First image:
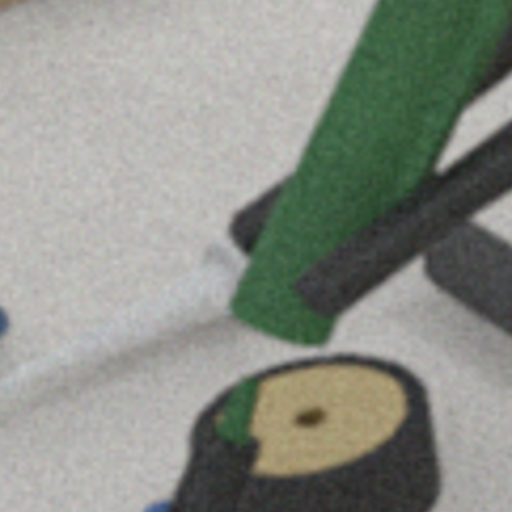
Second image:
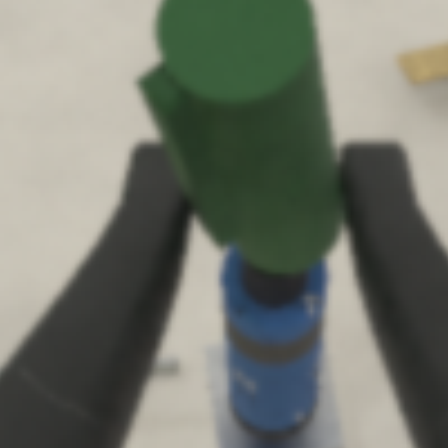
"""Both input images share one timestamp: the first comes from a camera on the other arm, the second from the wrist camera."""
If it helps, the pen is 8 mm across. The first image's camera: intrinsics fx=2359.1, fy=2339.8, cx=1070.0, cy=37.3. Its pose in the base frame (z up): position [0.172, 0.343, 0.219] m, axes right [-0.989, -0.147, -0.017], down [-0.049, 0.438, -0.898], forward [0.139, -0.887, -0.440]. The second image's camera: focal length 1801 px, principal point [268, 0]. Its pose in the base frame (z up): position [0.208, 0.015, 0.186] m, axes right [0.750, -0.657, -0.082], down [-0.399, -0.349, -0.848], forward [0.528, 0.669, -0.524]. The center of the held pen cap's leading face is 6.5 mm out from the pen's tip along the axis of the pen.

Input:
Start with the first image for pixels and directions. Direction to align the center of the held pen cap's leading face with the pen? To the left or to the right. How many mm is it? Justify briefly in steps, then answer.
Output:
Leading end at [277, 325], pen at [252, 379]
Gap along the axis ≈ 6.5 mm
Pushed straight on, it lands at [258, 377]
Its miss has a component of 5.2 px to the right
Scale that way ≈ 9.03 px/mm
Offset = 5.2 / 9.03 = 0.6 mm
Answer: Left, 0.6 mm
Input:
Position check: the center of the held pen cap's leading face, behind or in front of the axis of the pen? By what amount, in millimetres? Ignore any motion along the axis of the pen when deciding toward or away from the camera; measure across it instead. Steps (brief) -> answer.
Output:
The first image: leading end at [277, 325], pen at [252, 379]
The second image: leading end at [285, 216], pen at [274, 225]
Let g be the gap along the axis, d the offset away from the first image's camera, and s the offset to the right in the first image
s ≈ 0.6 mm
In the first image it looks 6.7 mm out along the axis: 0.97 g + 0.26 d = 6.7
In the second image it looks 1.1 mm across the axis (right is positive): 0.89 d - 0.47 s = 1.1
Solving: g = 6.5 mm, d = 1.6 mm
Answer: Behind, 1.6 mm
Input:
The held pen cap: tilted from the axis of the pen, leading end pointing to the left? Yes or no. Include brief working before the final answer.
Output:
Leading end at [277, 325]
30 mm back along its center line: [390, 94]
If it were straight, that would be at [365, 83]
The difference has a component of 26.5 px to the right
At about 9.0 px/mm, that's 26.5 / 9.0 = 2.9 mm
Its rear end leans asin(2.9 / 30) = 6° that way, so its leading end points to the left
Answer: Yes
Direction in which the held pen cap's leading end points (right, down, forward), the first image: [-0.44, 0.90, 0.03]
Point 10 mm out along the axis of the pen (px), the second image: [275, 192]
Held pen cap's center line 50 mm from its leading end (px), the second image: [239, 43]
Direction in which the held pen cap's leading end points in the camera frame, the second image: [0.08, 0.38, 0.92]
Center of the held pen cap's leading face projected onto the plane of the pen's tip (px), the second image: [285, 236]
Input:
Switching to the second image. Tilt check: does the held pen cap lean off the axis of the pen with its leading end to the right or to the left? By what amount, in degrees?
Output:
Right, 4°
